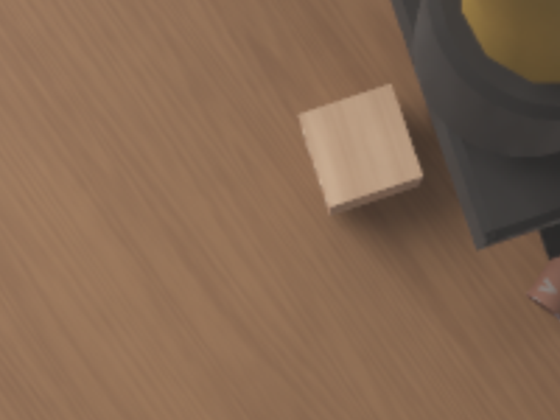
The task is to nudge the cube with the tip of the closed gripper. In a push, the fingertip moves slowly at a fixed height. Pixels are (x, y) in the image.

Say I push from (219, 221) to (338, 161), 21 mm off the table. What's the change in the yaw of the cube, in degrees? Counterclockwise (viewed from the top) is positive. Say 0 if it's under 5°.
0

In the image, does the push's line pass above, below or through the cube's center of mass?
Through it

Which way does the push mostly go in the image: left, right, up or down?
right
